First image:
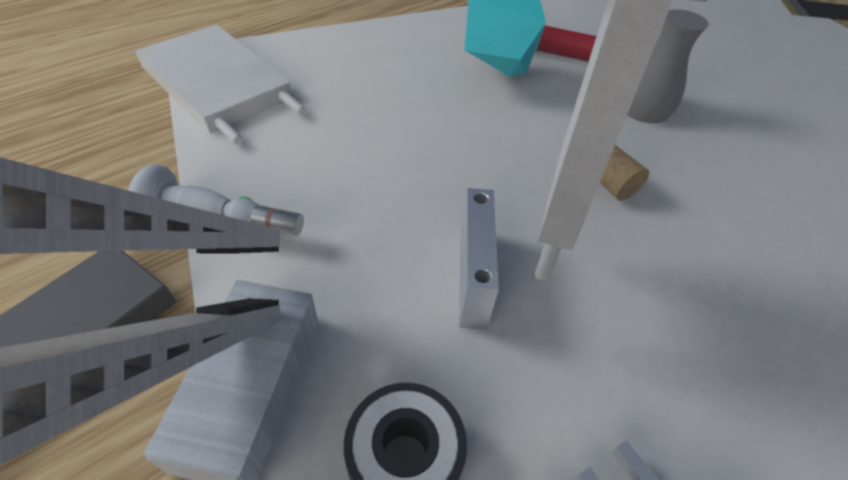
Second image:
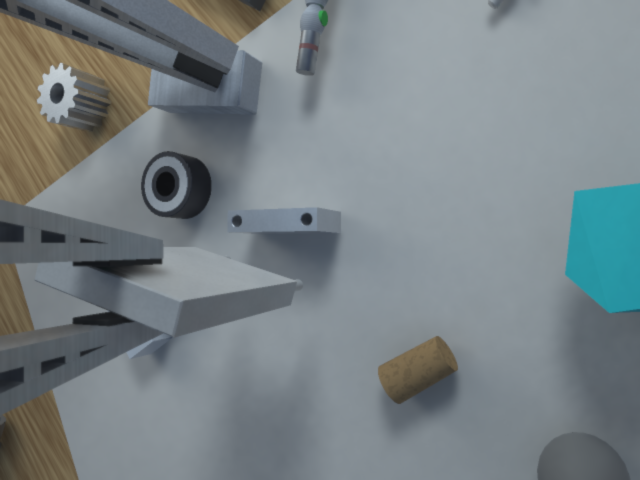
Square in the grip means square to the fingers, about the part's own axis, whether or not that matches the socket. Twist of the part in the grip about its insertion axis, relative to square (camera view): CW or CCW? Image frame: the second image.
CW

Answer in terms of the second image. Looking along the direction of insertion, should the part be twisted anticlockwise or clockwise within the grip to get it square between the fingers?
anticlockwise

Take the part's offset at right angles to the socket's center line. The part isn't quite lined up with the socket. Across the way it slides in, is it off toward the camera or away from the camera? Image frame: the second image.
away

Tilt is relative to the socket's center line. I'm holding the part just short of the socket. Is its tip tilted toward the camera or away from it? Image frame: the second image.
Away from the camera.

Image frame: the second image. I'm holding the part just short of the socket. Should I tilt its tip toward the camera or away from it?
Toward the camera.

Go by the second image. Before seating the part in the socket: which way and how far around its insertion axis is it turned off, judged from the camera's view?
clockwise 16°

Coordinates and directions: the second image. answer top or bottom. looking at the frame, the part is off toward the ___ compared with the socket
bottom

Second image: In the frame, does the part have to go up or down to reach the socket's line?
It has to go up in the frame.
